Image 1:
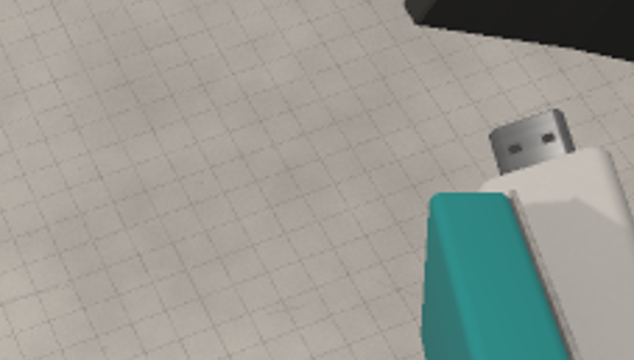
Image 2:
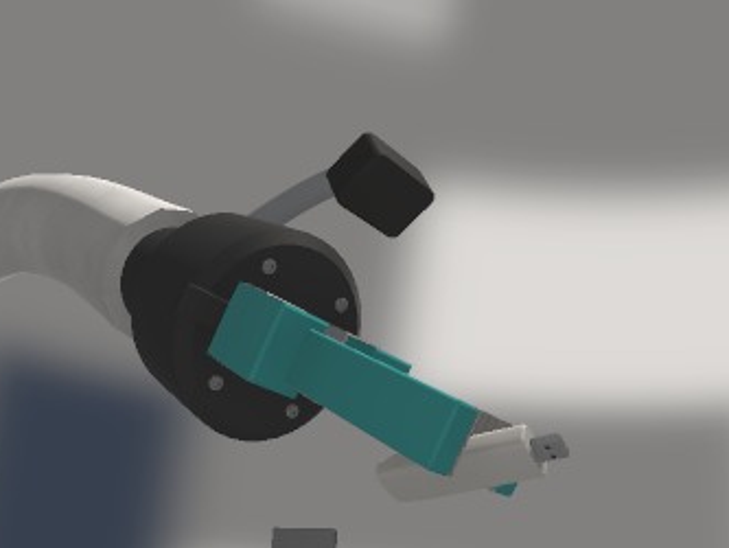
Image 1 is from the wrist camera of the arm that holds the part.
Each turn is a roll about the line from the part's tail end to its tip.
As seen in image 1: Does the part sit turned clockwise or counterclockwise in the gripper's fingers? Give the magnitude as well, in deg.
counterclockwise, 18.7 degrees

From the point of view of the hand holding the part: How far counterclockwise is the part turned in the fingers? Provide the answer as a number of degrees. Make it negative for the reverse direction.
18.7

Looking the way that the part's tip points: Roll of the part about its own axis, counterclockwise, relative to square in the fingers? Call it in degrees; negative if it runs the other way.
18.7
